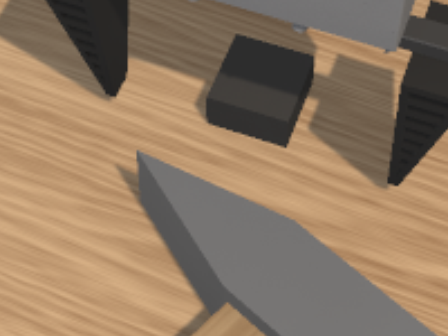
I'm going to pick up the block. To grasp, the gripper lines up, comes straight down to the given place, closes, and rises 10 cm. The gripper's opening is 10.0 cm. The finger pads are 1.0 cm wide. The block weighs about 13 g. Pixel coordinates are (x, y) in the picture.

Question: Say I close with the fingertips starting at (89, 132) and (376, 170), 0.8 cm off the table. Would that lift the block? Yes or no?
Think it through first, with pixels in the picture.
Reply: Way in: clear.
Between the pads: nothing. They close 0.5 cm to the side of it.
Answer: No
